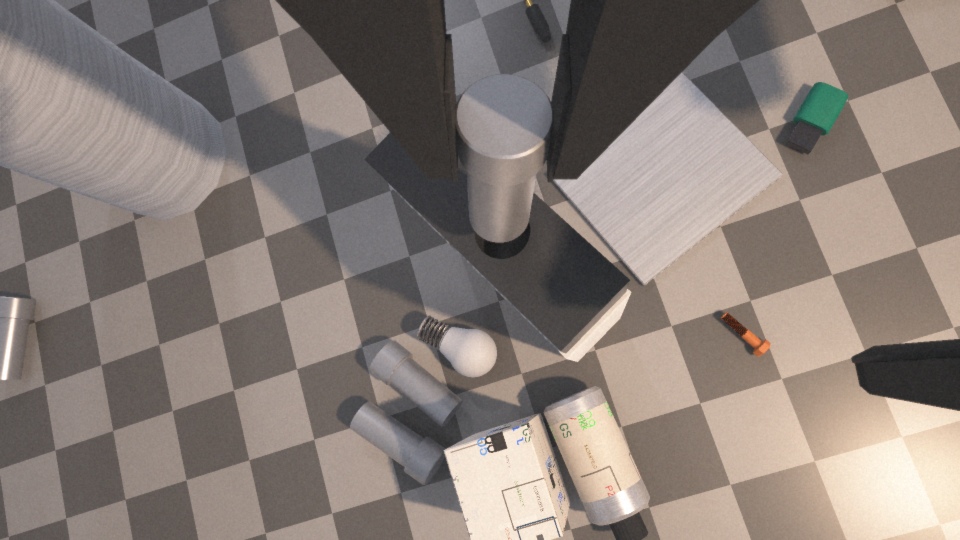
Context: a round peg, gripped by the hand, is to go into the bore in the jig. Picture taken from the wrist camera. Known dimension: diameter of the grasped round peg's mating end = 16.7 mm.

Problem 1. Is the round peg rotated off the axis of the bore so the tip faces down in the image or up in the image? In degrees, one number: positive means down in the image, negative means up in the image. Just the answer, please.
11
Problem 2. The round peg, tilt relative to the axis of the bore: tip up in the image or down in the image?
down
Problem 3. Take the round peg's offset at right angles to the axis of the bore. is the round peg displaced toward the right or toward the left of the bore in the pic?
toward the right
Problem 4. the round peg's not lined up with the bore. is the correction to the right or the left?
to the left
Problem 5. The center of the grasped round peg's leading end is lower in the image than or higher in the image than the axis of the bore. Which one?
higher
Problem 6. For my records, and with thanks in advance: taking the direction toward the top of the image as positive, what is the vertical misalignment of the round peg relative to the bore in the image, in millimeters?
+1.5 mm
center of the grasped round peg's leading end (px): [499, 214]
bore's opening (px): [502, 231]
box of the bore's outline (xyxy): [474, 203, 530, 258]
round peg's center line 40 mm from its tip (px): [503, 135]
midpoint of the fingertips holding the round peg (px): [502, 158]
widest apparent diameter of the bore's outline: 57 px
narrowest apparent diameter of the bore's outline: 54 px
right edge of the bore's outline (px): [530, 229]
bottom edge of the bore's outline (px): [502, 258]
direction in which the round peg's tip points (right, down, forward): [0.00, 0.33, 0.94]
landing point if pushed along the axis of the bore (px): [506, 225]
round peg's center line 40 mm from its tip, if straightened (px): [469, 169]
